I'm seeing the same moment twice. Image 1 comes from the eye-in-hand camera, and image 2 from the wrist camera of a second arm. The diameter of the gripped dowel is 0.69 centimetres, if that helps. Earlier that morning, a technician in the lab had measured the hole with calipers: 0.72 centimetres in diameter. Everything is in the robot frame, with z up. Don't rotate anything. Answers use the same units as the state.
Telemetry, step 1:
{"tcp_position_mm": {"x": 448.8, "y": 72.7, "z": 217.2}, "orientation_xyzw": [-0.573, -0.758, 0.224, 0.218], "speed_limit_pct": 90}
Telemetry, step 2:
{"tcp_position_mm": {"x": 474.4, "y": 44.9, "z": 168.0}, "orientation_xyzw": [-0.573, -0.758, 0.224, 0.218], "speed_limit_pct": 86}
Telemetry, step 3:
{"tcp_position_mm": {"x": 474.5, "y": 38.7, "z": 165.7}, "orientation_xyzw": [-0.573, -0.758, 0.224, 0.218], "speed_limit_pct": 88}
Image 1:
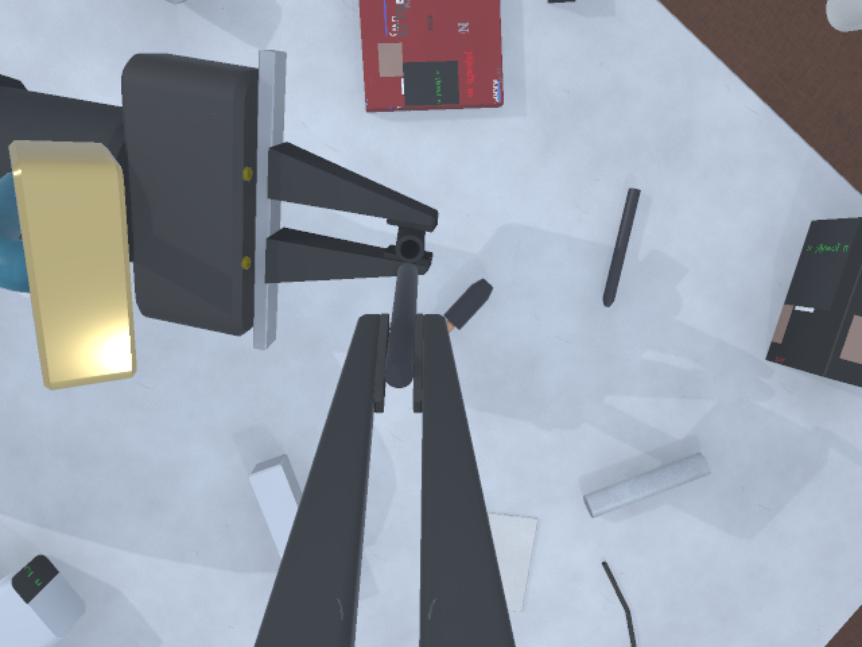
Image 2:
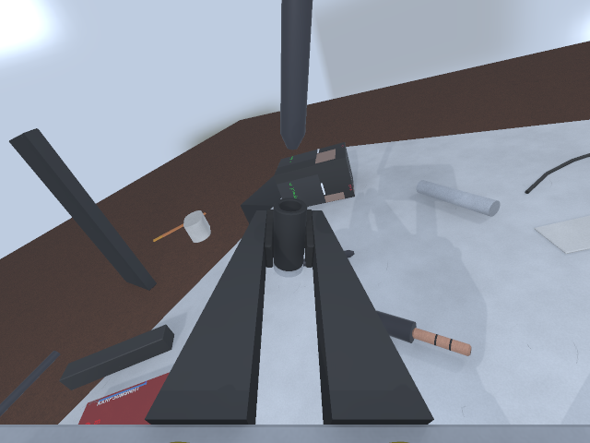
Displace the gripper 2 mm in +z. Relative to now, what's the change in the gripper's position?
{"x": 0.0, "y": 0.0, "z": 2.0}
